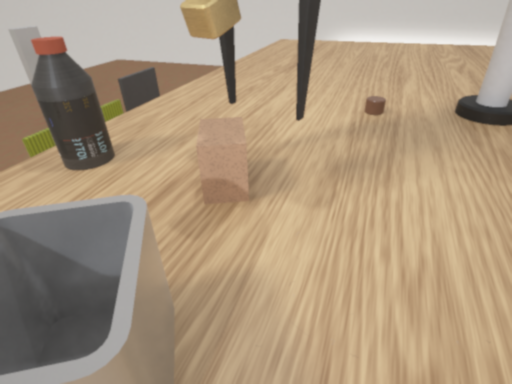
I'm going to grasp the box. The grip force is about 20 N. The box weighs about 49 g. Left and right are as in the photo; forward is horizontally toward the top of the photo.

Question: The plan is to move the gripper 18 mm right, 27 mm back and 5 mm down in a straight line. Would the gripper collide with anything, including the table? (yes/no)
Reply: no
